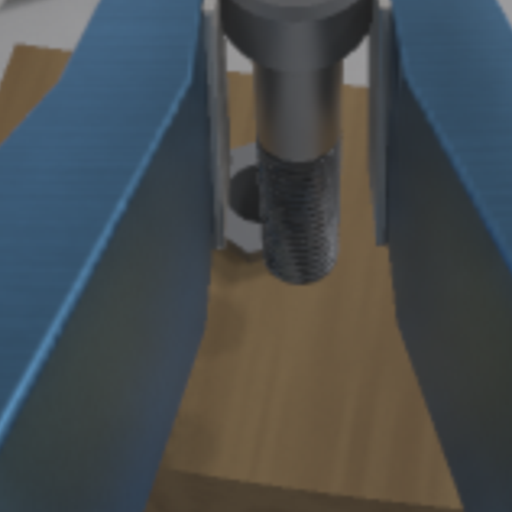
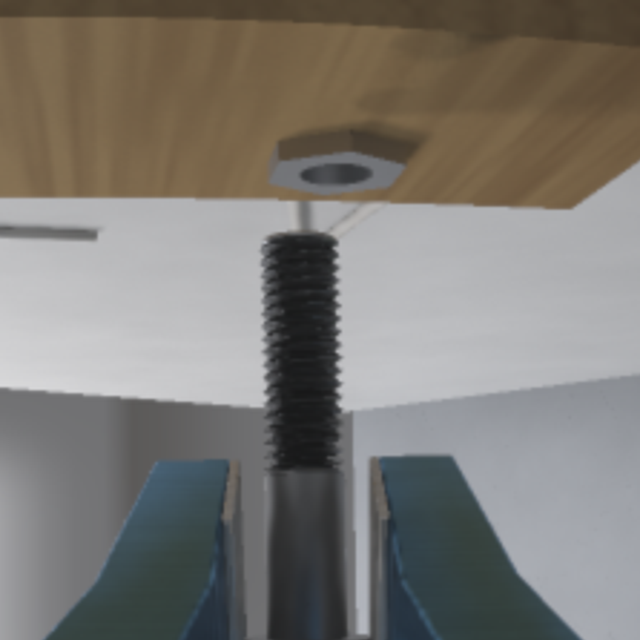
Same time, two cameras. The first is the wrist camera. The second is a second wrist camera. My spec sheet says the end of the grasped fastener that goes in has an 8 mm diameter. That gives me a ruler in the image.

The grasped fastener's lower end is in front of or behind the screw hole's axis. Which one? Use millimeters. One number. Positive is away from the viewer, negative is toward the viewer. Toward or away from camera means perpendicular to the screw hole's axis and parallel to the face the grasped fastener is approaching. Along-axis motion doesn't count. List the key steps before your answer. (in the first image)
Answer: The first image: tip at (300, 254), screw hole at (261, 192)
The second image: tip at (299, 240), screw hole at (336, 174)
Let g be the gap along the axis, d the offset away from the first image's camera, and s the offset to the right in the first image
s ≈ 4.0 mm
In the first image it looks -6.7 mm out along the axis: 0.54 g + 0.84 d - 0.02 s = -6.7
In the second image it looks 6.4 mm out along the axis: 0.95 g + 0.3 d = 6.4
Solving: g = 11.6 mm, d = -15.3 mm
So: -15.3
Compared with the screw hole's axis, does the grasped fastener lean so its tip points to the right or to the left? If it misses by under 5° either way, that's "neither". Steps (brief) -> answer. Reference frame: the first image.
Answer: Tip at (300, 254)
30 mm back along its center line: (297, 79)
If it were straight, that would be at (297, 79)
The difference has a component of 0.0 px to the left
At about 11.6 px/mm, that's 0.0 / 11.6 = 0.0 mm
Its back end leans asin(0.0 / 30) = 0° that way
So: neither
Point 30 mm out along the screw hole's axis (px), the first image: (252, 30)
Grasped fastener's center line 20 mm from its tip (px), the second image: (304, 441)
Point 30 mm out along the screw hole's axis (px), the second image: (344, 438)
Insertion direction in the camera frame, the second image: [-0.02, -0.99, 0.13]
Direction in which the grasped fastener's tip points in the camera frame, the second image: [-0.02, -0.99, 0.13]
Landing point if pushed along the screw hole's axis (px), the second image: (296, 131)
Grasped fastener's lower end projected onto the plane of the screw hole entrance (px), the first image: (301, 306)
